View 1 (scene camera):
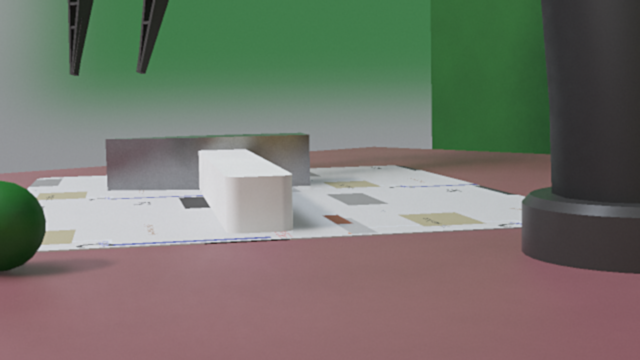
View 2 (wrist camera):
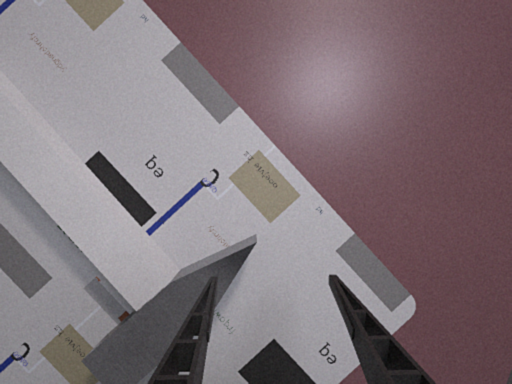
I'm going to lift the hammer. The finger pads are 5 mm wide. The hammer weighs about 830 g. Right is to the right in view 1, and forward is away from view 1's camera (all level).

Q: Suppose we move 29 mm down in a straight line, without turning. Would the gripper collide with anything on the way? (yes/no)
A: no
